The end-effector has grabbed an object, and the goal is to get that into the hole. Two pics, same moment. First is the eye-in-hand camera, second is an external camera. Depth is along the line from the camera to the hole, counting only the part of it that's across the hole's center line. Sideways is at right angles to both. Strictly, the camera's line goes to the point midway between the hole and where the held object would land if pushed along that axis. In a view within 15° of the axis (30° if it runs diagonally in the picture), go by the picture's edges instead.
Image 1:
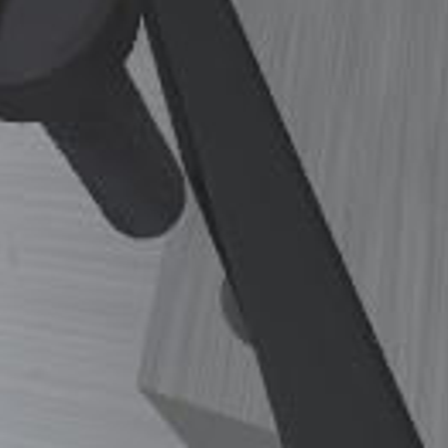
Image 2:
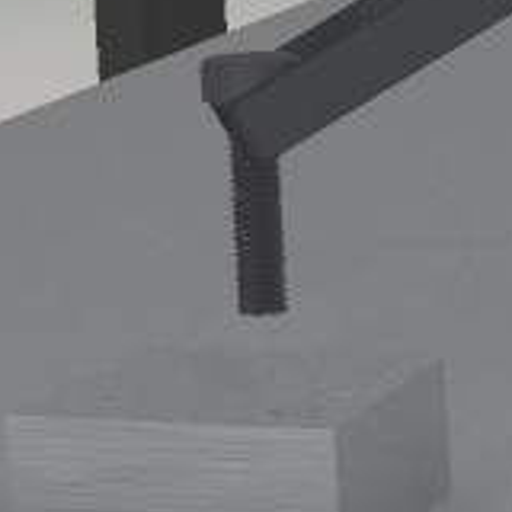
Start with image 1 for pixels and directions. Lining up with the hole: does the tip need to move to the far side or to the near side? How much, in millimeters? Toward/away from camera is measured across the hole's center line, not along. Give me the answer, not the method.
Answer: 8.1 mm to the near side
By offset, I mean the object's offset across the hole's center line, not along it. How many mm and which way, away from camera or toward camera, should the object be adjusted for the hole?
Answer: 8.1 mm toward the camera.
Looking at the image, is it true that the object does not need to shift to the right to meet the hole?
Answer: No
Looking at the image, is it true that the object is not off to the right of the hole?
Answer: Yes
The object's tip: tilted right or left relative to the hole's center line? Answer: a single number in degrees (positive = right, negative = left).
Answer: 1
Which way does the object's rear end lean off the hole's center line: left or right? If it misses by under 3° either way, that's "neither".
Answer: neither
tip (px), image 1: [143, 193]
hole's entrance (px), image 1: [265, 300]
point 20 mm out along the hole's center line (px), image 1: [237, 240]
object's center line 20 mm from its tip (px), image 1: [97, 117]
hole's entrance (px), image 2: [295, 411]
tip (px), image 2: [262, 311]
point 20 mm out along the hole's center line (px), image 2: [290, 311]
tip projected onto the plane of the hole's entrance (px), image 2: [268, 423]
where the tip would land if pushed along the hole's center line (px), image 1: [182, 261]
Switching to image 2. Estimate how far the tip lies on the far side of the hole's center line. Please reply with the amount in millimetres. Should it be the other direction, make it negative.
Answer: -9.0
